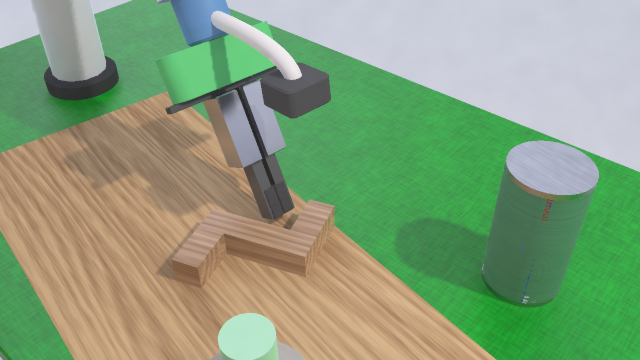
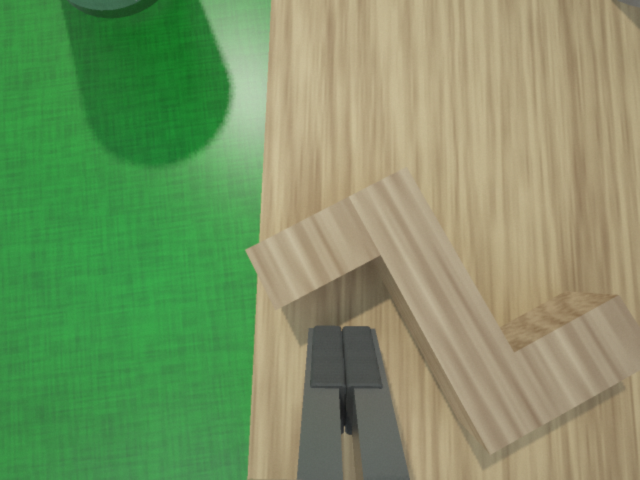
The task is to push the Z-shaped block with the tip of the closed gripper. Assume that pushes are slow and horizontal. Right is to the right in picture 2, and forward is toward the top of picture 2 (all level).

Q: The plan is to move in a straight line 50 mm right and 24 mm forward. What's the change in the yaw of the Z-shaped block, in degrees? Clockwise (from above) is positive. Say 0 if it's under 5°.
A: 0

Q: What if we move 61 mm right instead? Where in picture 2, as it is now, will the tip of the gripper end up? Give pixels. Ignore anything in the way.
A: (492, 348)
